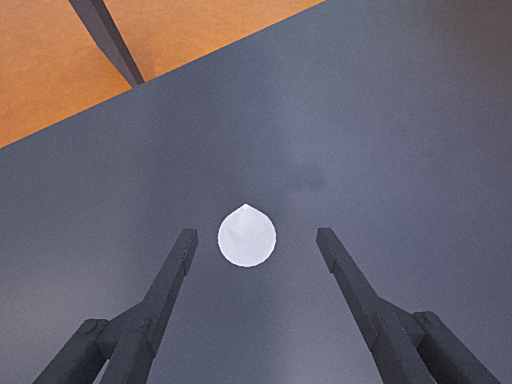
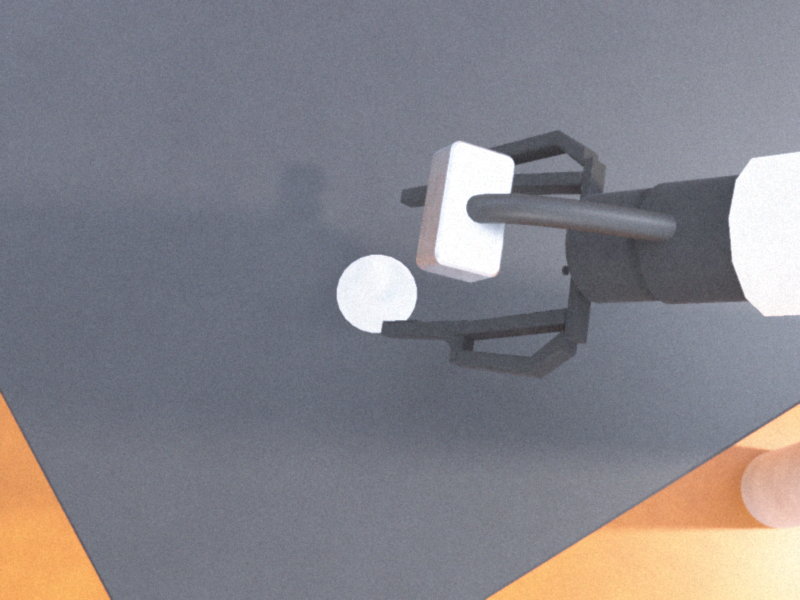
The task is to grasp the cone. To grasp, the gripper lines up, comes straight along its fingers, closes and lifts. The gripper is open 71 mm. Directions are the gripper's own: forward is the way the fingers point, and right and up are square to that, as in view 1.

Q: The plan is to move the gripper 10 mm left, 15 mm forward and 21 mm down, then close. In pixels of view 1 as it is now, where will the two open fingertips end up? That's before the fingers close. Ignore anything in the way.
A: (191, 247) and (292, 245)

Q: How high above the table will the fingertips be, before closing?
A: 29 mm

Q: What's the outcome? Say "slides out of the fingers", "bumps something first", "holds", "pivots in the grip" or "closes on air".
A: slides out of the fingers
